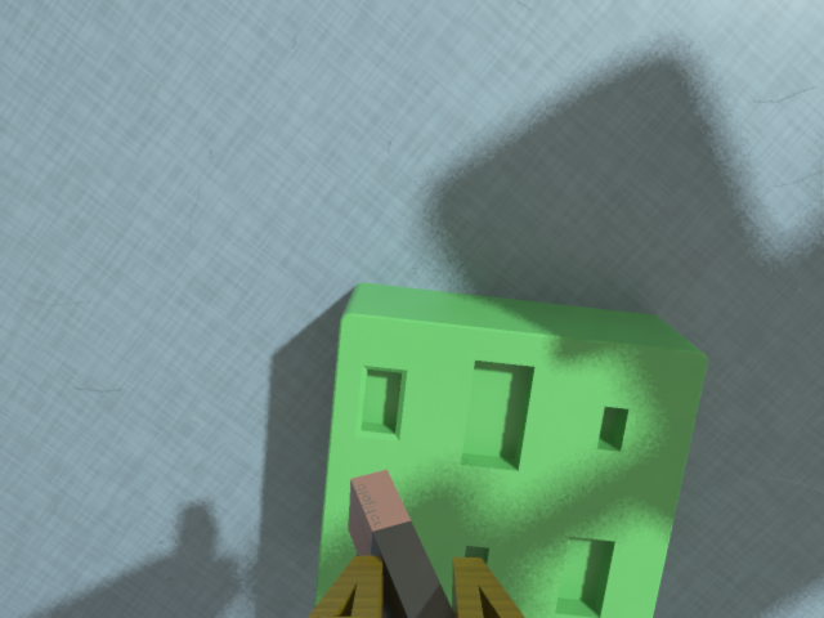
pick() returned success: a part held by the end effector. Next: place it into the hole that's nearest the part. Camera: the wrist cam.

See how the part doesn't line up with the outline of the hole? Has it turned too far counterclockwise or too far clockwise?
counterclockwise
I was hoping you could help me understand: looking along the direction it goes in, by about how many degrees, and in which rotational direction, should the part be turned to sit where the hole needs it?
6° clockwise
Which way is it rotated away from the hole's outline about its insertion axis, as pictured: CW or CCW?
CCW
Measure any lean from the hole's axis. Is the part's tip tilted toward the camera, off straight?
Yes.
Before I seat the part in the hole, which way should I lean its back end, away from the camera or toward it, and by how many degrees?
Toward the camera, by 21 degrees.
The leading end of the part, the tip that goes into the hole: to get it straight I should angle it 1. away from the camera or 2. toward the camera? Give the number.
1
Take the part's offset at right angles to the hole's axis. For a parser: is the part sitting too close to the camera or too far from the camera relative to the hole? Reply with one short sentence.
It is too far from the camera.
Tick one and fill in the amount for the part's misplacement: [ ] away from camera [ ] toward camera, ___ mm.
Away from camera, 1.1 mm
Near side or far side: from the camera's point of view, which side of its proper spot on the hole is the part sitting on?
Far side
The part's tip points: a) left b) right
a
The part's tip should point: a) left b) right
b
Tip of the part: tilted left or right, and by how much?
Left by 26°
